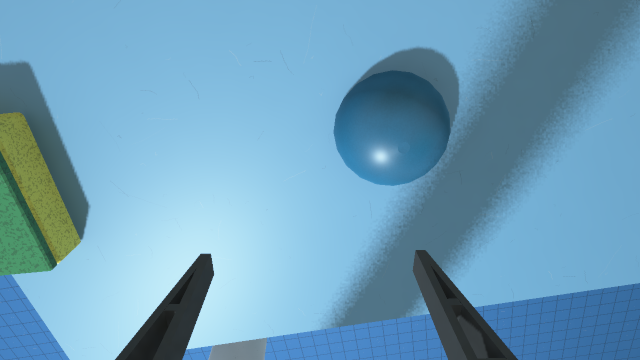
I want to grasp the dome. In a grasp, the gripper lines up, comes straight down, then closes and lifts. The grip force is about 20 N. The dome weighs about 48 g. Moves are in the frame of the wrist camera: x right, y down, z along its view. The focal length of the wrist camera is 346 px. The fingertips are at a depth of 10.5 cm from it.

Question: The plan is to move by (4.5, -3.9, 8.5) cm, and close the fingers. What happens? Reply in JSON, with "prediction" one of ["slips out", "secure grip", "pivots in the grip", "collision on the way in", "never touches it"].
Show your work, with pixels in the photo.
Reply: Open fingertips: (342, 155) and (453, 153)
Their height above the table: 2.2 cm
Way in: clear.
The fingers overlap it by 1.2 cm from their tips.
They meet a corner or a slope.
That's too steep for friction to hold.
Answer: {"prediction": "slips out"}

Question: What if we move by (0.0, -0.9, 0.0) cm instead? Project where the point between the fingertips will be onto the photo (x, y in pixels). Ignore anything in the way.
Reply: (313, 231)

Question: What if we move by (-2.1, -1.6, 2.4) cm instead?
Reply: (257, 203)

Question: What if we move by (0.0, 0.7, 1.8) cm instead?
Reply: (314, 269)
